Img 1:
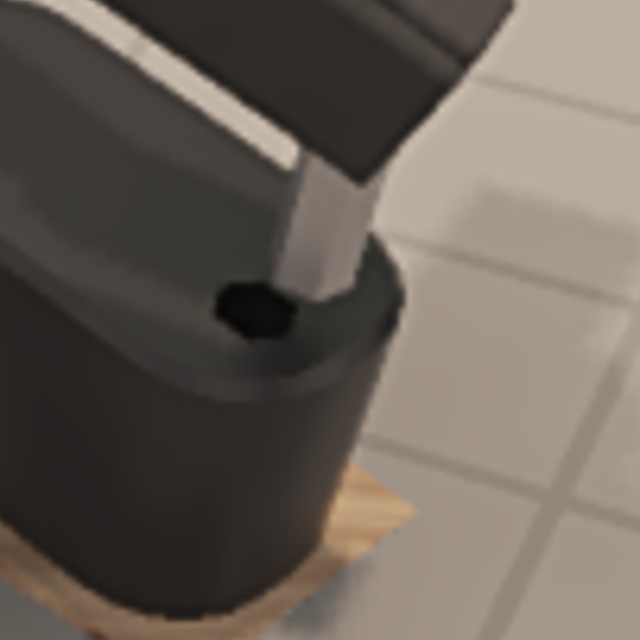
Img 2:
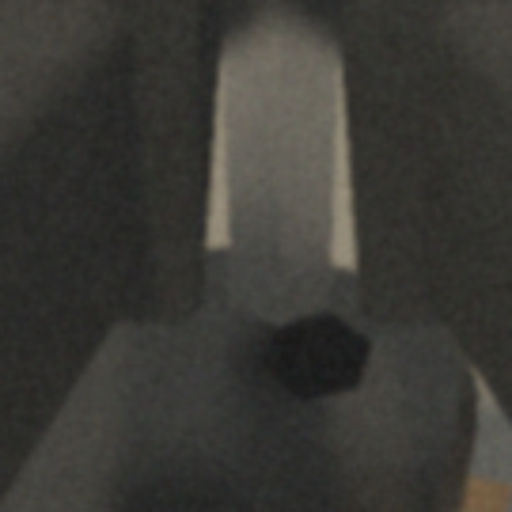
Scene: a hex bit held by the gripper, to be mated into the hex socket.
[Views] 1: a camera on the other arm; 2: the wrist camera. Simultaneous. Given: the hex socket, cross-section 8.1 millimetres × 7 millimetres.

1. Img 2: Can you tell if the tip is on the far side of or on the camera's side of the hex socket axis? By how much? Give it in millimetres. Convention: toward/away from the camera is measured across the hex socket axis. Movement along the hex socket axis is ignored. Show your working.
Img 2: tip at [280, 285], hex socket at [316, 355]
Img 1: tip at [308, 273], hex socket at [254, 310]
Let g be the gap along the axis, d the offset away from img 2's camera, and s the offset to the right in img 2
s ≈ -2.6 mm
In img 2 it looks 4.8 mm out along the axis: 0.58 g + 0.82 d + 0.02 s = 4.8
In img 1 it looks 4.3 mm out along the axis: 0.73 g - 0.16 d - 0.67 s = 4.3
Solving: g = 4.2 mm, d = 3.0 mm
Answer: 3.0 mm to the far side

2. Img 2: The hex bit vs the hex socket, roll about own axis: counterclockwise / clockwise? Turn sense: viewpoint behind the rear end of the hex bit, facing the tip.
counterclockwise

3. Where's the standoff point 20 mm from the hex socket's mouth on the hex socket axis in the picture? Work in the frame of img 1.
[306, 142]

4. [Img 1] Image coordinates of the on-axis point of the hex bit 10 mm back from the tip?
[334, 189]

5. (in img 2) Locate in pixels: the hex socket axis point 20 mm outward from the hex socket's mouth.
[322, 169]

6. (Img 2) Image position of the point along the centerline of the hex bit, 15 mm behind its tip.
[280, 144]

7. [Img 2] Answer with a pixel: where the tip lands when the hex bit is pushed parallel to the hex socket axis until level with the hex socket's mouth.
[280, 321]

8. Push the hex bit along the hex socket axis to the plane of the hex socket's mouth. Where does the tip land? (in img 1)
[297, 307]

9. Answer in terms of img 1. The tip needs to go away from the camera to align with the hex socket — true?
no
